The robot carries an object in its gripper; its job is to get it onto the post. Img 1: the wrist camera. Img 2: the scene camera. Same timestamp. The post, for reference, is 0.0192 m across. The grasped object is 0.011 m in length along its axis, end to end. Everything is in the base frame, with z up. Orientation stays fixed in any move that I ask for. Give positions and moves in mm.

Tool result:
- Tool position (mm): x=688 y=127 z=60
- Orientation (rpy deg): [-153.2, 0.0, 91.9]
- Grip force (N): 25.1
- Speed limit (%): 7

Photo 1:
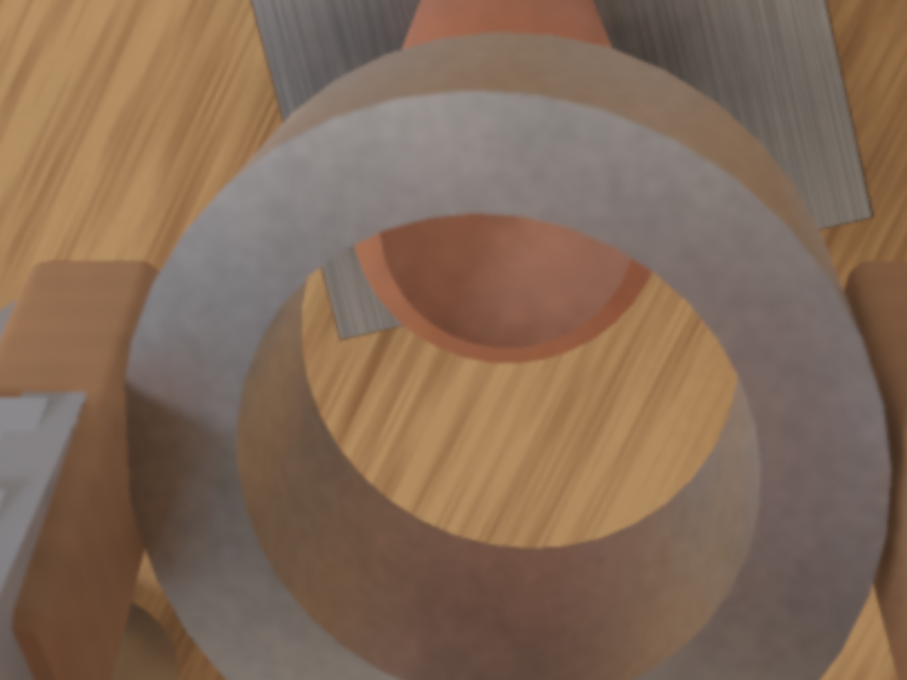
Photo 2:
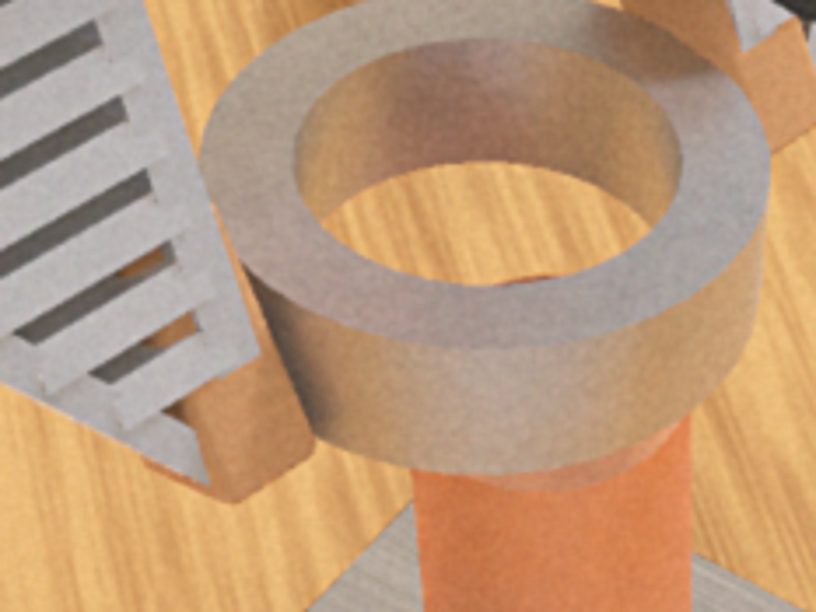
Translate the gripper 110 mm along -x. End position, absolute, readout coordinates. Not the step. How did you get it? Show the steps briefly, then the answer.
Now at x=688 y=127 z=60
Move by x=-110 y=0 z=0
x: 688 - 110 = 578
y: 127 + 0 = 127
z: 60 + 0 = 60
So: x=578 y=127 z=60
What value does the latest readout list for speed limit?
7%
